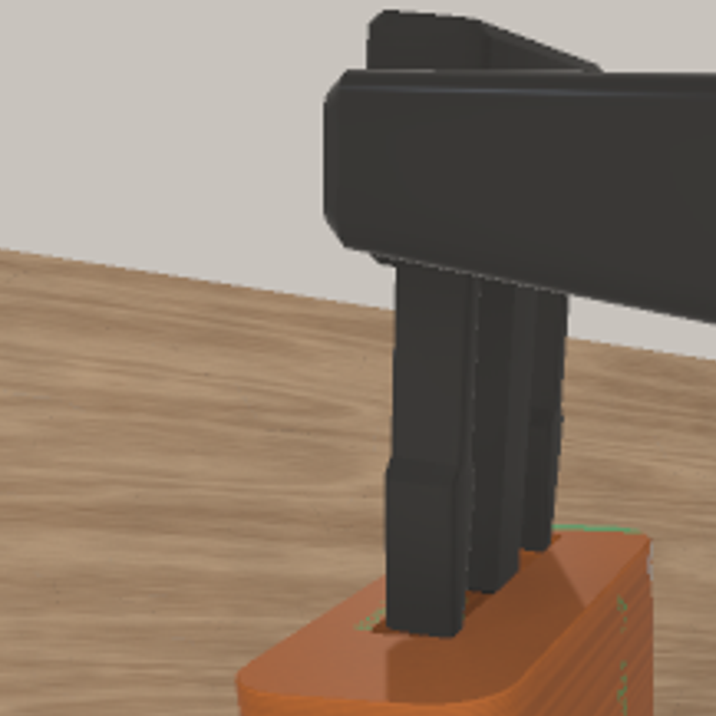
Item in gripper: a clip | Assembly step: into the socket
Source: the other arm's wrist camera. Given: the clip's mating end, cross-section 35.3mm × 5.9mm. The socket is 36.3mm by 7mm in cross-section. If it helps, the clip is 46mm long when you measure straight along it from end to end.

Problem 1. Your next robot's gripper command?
Tilt the clip's back end 6.4° left and 2.4° farther from the camera, pivoting on its leading end. Move the clip 3.3 mm farther from the camera. Then slide it straight in.

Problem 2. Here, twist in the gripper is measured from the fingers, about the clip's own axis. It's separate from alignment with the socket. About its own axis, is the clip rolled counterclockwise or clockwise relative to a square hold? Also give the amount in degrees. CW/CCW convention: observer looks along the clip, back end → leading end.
clockwise, 3.7°

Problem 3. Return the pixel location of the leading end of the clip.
(477,581)

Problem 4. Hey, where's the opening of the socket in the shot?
(477,577)

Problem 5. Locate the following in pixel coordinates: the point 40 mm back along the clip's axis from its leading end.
(502,120)

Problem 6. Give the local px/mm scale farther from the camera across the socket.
2.8

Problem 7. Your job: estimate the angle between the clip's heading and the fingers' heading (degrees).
90.0°

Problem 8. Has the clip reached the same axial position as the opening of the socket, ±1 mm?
yes

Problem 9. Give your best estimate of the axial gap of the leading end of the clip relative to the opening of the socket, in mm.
0.5 mm

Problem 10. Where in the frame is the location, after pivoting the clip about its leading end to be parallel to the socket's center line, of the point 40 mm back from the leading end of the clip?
(447,118)

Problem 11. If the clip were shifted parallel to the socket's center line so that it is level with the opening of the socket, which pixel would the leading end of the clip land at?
(478,587)
